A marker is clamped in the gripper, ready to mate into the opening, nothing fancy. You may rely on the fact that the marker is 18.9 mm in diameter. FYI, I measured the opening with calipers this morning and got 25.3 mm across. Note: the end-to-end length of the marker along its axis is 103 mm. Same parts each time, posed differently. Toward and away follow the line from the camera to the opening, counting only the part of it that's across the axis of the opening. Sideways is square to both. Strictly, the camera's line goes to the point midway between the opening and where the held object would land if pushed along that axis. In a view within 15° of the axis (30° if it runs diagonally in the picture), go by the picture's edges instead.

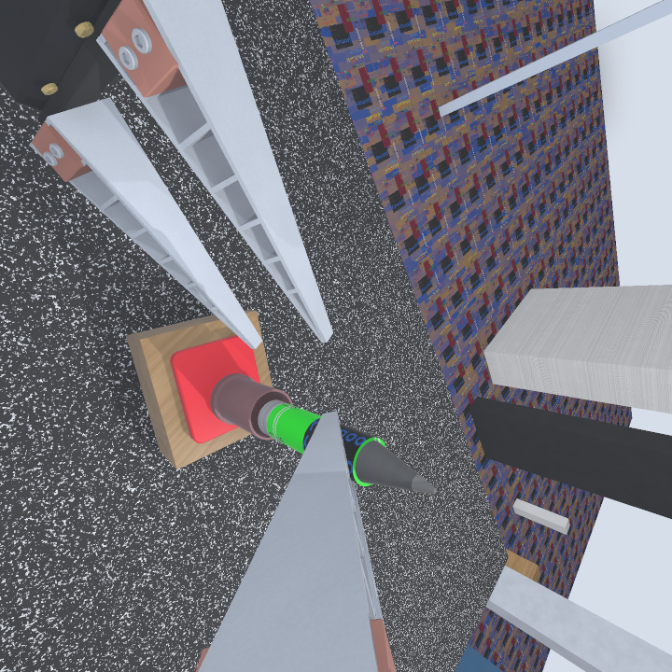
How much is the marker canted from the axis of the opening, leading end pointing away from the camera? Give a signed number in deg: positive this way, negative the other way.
0.0
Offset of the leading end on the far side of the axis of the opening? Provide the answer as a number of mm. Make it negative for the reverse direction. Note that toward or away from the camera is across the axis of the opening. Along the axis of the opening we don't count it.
-1.0
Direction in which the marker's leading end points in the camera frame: [-0.65, -0.07, 0.76]
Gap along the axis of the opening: 3.1 mm

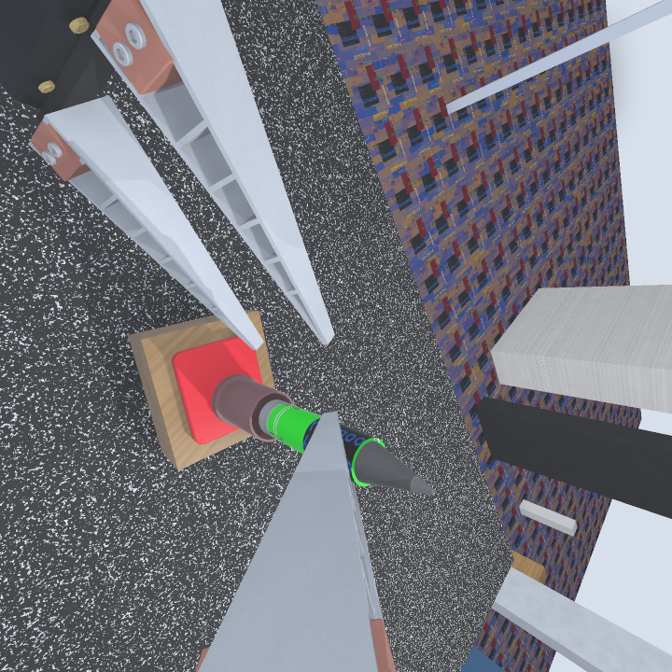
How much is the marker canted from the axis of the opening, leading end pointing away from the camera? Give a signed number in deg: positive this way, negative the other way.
0.0
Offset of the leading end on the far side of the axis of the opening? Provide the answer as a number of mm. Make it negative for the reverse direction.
0.0
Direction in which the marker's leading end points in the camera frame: [-0.64, -0.07, 0.77]
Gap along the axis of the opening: 0.6 mm

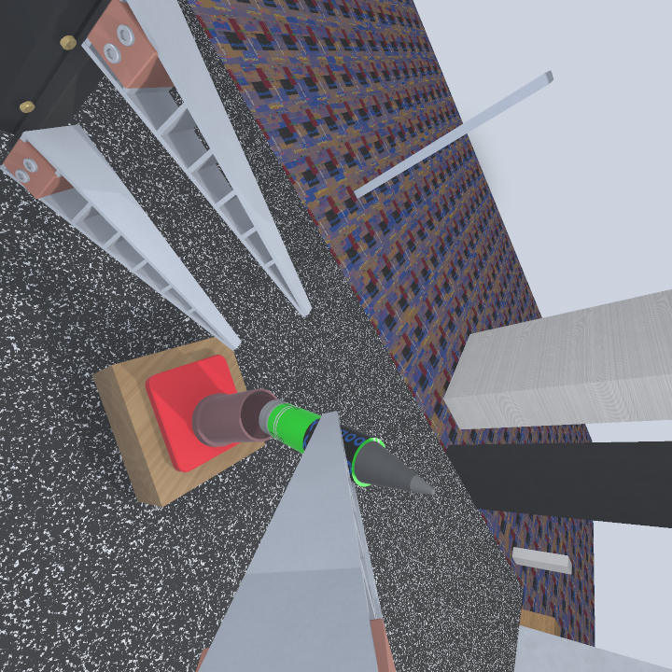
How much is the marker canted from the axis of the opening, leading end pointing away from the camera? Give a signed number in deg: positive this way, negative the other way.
7.5
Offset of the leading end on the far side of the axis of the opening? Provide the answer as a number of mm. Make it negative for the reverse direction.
5.9
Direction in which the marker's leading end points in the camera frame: [-0.64, -0.07, 0.77]
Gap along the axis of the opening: 2.8 mm

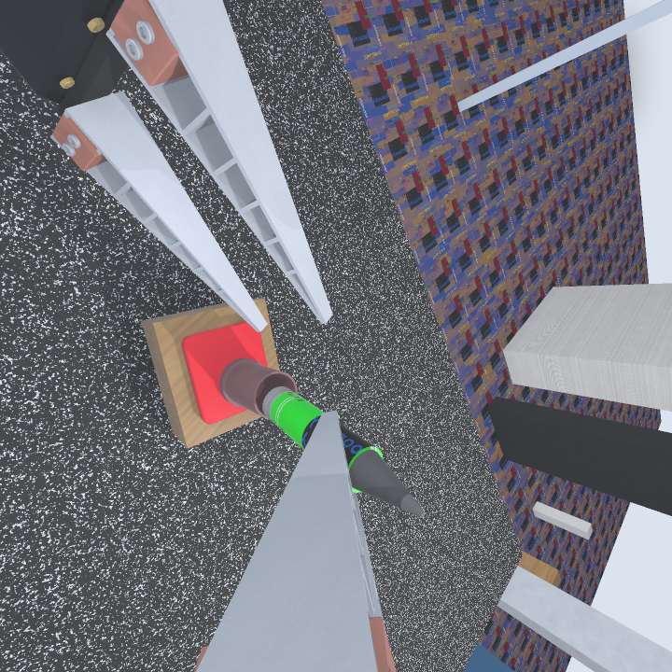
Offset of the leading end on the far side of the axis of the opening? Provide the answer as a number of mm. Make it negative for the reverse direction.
-2.8
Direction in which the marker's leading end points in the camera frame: [-0.58, -0.21, 0.79]
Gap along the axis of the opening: 9.0 mm

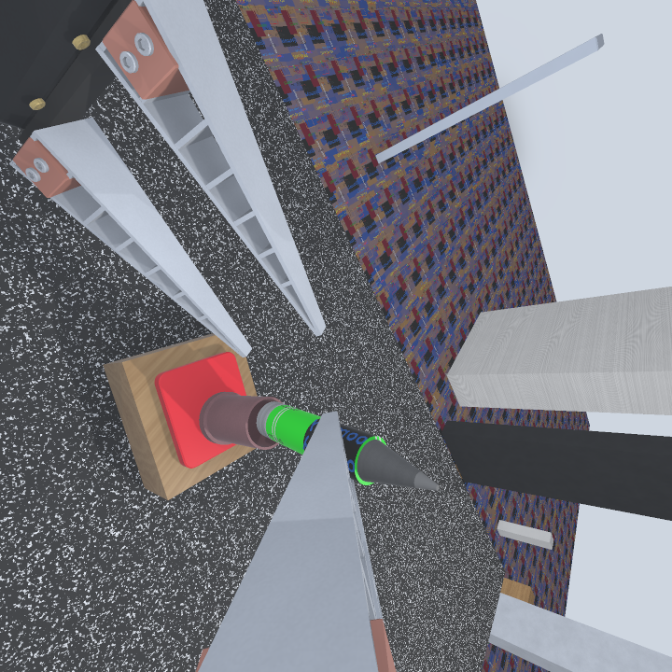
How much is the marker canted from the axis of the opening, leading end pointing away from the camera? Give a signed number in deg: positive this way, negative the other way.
2.7
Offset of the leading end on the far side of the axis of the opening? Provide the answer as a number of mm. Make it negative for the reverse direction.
0.3
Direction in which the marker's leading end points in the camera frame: [-0.66, -0.05, 0.75]
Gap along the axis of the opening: 1.7 mm

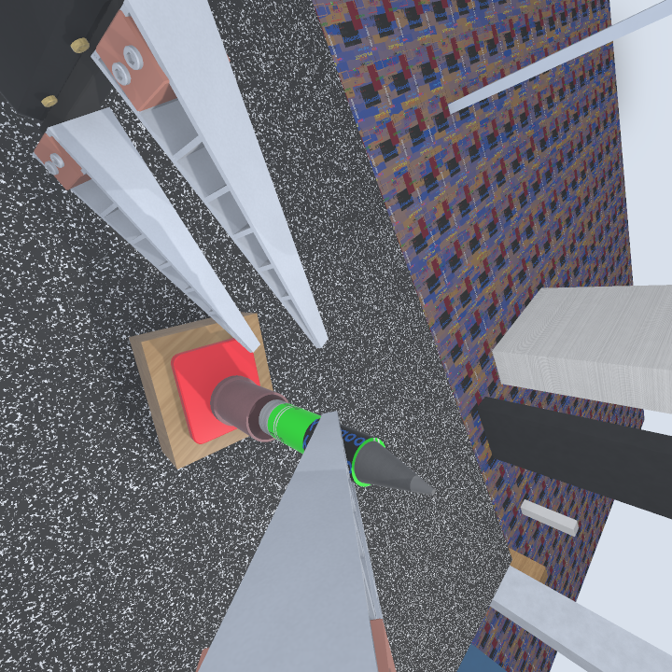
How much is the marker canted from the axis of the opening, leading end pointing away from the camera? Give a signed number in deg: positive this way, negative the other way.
-0.2
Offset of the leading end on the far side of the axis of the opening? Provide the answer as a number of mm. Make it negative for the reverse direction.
-1.7
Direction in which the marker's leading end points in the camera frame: [-0.64, -0.07, 0.77]
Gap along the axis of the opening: 6.2 mm

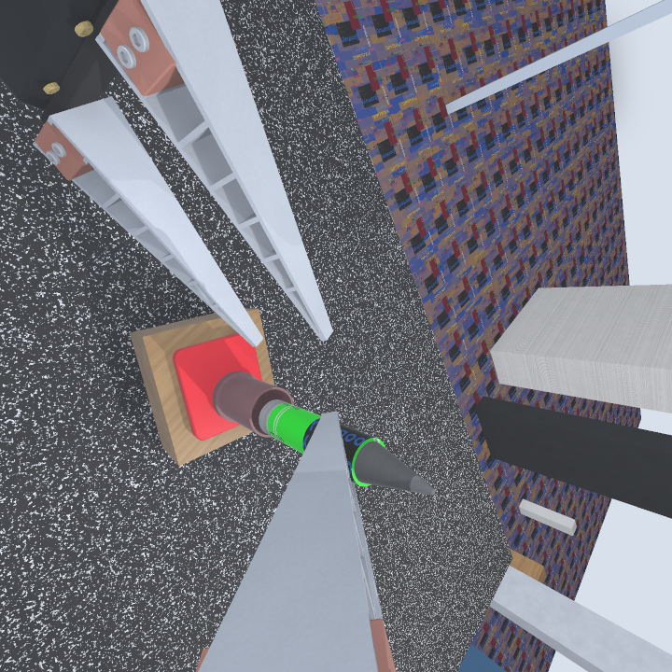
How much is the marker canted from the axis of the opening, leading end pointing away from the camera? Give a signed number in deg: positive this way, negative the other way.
0.0
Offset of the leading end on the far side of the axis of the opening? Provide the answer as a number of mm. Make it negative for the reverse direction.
-0.6
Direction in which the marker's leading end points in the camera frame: [-0.64, -0.07, 0.77]
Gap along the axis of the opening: 3.5 mm

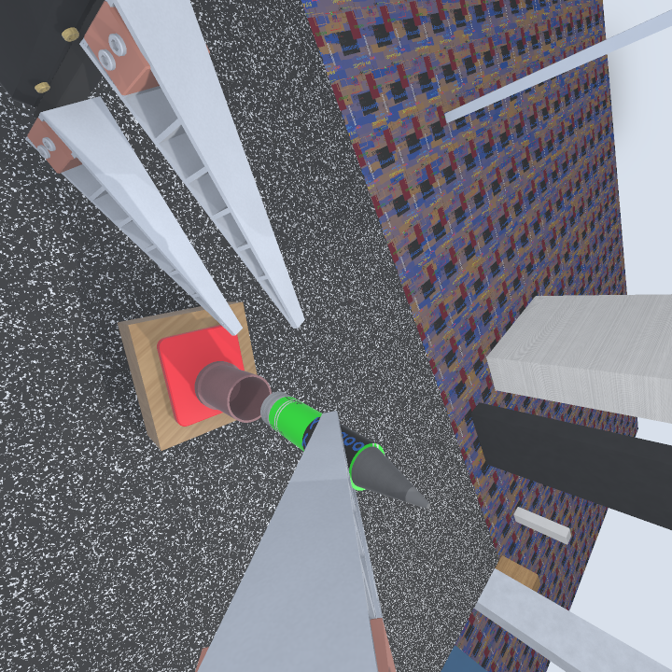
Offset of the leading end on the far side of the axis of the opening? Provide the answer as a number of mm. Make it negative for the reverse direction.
4.9
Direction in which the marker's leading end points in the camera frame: [-0.61, -0.16, 0.78]
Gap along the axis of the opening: 20.5 mm
